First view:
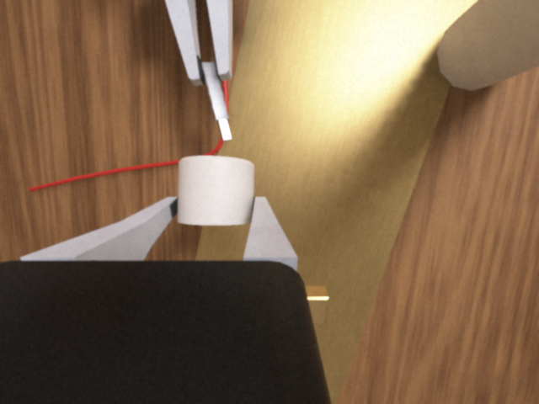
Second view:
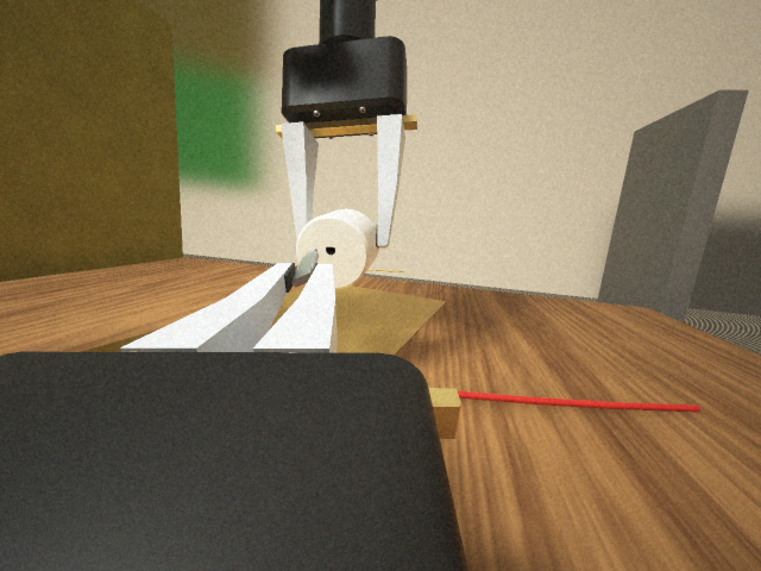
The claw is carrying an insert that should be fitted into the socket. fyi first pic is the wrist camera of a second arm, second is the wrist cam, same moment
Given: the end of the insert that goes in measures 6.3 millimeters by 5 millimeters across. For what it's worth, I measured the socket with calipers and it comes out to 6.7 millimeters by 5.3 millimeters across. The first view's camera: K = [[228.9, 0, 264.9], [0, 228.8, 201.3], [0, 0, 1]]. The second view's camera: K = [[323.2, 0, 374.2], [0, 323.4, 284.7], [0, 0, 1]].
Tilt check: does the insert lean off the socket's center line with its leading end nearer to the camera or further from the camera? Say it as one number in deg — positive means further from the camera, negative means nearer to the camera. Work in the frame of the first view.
-5
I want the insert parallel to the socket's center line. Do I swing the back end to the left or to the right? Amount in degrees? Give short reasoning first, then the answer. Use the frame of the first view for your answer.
Leading end at (227, 140)
50 mm back along its center line: (209, 70)
If it were straight, that would be at (228, 66)
The difference has a component of 19.3 px to the left
At about 1.5 px/mm, that's 19.3 / 1.5 = 12.9 mm
Its back end leans asin(12.9 / 50) = 15° that way, so its leading end points to the right
Answer: 15 deg right
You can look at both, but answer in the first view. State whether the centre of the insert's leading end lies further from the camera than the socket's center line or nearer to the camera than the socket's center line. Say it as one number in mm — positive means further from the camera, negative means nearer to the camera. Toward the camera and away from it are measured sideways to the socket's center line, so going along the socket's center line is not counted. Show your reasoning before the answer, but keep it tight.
The first view: leading end at (227, 140), socket at (217, 161)
The second view: leading end at (312, 251), socket at (330, 250)
Let g be the gap along the axis, d the offset away from the first view's camera, and s the offset to the right in the first view
s ≈ 6.6 mm
In the first view it looks 14.5 mm out along the axis: 0.99 g - 0.15 d = 14.5
In the second view it looks -5.7 mm across the axis (down is positive): 0.93 d - 0.36 s = -5.7
Solving: g = 14.1 mm, d = -3.6 mm
Answer: -3.6
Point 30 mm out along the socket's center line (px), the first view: (217, 117)
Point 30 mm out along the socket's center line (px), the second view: (314, 261)
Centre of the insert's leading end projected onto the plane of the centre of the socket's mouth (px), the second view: (320, 246)
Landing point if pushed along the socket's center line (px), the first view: (226, 161)
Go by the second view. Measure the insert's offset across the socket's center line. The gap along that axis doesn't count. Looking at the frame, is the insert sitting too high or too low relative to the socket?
Too high
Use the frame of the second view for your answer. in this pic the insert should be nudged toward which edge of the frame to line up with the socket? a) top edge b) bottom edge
b
